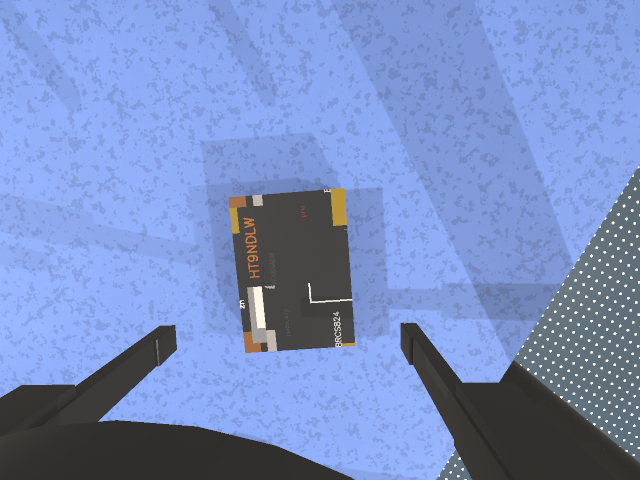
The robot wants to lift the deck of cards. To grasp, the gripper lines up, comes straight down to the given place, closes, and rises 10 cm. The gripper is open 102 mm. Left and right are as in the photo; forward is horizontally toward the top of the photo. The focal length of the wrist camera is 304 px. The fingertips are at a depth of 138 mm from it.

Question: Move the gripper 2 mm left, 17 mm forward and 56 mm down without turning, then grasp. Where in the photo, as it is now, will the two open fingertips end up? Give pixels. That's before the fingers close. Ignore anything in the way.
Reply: [214, 274] and [376, 272]

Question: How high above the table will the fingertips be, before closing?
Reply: 10 mm

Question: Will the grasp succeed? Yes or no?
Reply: Yes

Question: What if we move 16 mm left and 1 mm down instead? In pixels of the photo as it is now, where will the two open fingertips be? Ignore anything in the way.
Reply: [143, 336] and [365, 334]

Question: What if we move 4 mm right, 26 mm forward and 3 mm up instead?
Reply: [179, 283] and [412, 280]
